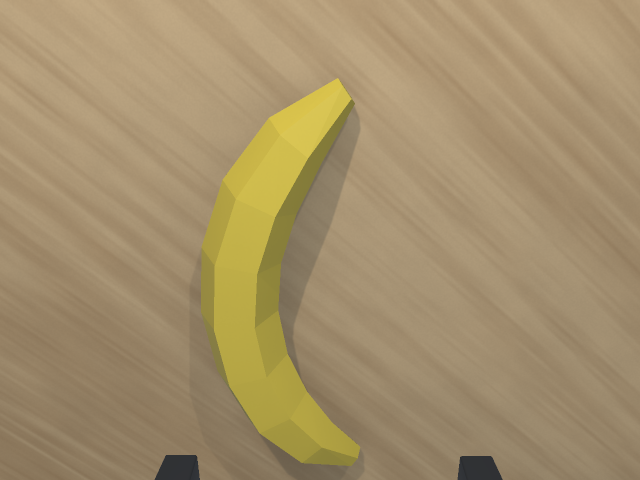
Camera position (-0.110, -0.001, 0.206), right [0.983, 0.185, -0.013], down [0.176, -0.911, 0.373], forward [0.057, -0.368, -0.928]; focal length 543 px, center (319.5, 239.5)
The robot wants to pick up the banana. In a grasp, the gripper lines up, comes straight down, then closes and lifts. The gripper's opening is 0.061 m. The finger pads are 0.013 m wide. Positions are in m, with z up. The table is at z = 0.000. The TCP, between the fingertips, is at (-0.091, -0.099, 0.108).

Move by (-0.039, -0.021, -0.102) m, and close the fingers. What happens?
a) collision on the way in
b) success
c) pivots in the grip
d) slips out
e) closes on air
b
